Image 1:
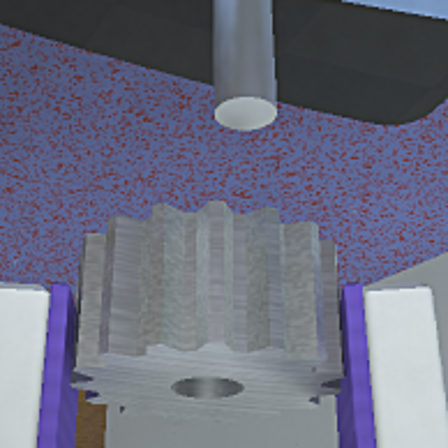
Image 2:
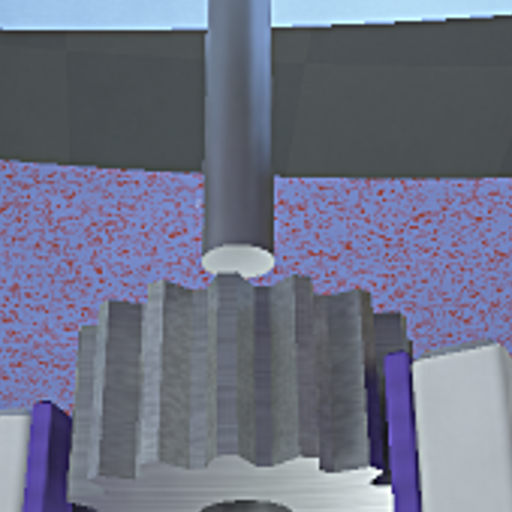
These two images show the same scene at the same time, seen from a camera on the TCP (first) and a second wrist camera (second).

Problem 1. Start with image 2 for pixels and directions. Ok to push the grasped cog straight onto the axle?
No. Move the grasped cog 0.6 mm left and 9.6 mm away from the camera. Then push it straight on.
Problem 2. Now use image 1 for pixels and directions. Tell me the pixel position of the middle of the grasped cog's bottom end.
(208, 259)
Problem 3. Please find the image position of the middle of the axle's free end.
(245, 114)
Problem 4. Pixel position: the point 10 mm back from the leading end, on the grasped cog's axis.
(207, 341)
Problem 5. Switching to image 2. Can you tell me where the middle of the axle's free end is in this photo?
(238, 262)
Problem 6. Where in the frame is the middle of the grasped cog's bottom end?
(245, 347)
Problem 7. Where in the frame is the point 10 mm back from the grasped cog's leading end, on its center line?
(245, 454)
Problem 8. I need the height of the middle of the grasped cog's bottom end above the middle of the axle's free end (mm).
13.8
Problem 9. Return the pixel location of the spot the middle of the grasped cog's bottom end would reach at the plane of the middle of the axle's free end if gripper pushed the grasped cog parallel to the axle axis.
(245, 211)
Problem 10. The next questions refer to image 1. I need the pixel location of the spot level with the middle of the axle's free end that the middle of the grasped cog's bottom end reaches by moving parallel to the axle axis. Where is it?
(208, 154)
